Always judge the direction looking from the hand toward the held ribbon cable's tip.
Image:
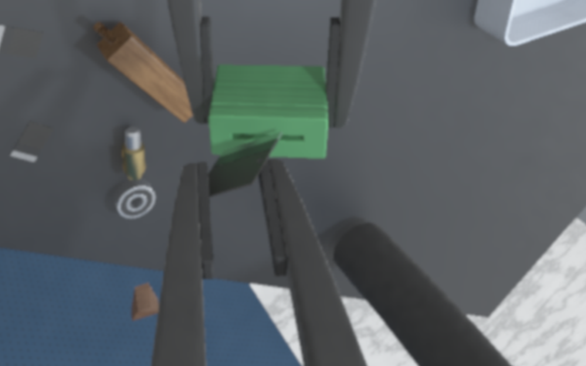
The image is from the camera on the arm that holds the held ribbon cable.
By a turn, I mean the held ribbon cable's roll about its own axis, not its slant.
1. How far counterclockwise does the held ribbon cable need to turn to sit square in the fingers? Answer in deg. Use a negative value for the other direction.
-25.3
